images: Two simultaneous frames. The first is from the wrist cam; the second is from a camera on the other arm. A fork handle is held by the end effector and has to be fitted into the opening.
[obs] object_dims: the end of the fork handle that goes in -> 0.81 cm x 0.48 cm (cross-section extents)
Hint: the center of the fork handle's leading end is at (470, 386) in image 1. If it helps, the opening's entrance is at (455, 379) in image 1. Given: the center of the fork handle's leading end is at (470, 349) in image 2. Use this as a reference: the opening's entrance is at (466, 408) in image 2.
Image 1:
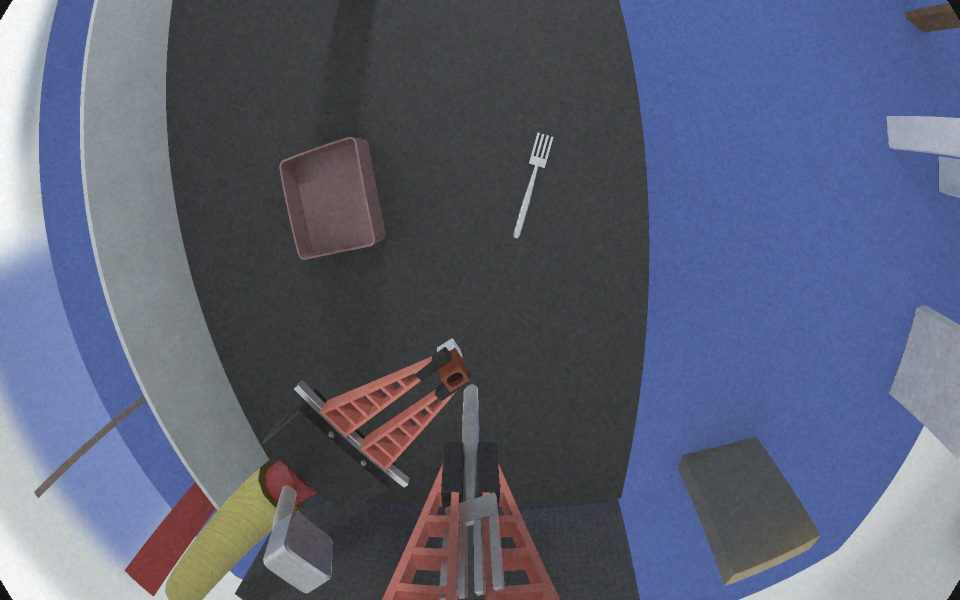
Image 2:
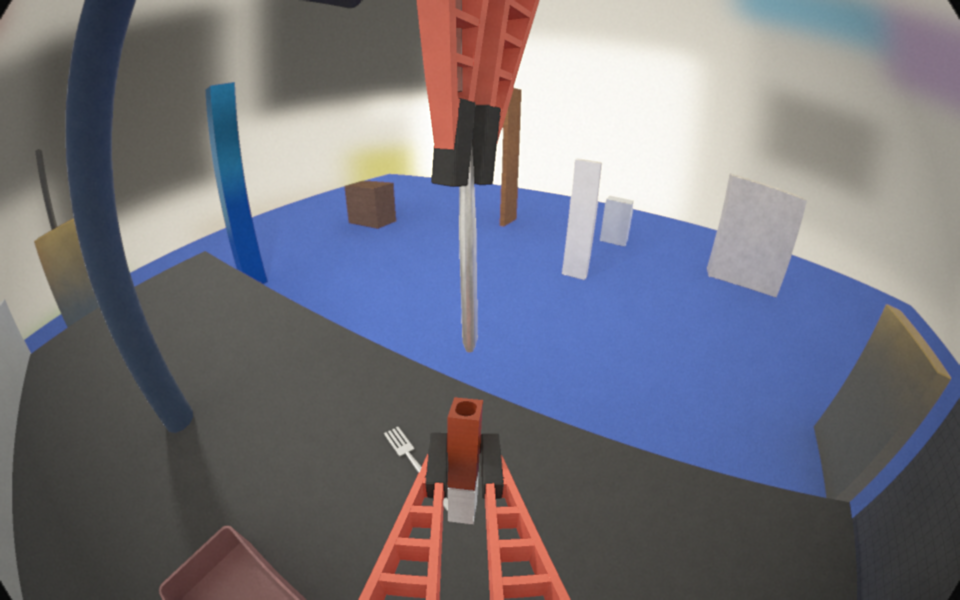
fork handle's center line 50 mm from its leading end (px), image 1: (470, 439)
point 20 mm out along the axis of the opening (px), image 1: (458, 394)
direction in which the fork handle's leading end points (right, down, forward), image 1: [-0.02, -0.23, 0.97]
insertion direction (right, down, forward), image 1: [-0.16, -0.20, 0.97]
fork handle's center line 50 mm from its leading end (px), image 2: (467, 212)
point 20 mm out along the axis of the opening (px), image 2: (467, 359)
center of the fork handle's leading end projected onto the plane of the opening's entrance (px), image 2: (468, 397)
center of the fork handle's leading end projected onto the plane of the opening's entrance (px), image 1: (466, 372)
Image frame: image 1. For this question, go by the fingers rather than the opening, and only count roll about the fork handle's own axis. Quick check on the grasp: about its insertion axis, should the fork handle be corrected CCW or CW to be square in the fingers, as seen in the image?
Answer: CW
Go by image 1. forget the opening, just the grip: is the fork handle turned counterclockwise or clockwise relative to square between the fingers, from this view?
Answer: counterclockwise
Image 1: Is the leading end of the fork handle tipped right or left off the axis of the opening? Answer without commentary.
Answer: right
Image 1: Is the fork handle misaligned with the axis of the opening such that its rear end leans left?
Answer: yes
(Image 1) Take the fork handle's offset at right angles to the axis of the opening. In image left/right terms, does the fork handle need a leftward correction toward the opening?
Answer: Yes
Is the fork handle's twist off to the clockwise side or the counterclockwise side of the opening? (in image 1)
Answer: clockwise
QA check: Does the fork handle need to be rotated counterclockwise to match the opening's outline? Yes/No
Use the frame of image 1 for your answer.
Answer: Yes
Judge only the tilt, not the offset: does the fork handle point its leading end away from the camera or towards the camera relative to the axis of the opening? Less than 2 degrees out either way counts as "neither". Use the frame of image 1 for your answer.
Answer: neither
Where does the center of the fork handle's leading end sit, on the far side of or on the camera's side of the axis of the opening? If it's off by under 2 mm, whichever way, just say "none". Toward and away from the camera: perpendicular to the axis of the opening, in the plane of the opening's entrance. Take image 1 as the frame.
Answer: camera's side
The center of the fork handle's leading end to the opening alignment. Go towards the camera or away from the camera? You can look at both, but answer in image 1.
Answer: away
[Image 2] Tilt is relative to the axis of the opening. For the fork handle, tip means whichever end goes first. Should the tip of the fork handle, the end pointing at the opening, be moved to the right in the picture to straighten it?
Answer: No
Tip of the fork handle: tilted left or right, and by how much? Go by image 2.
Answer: Right by 3°
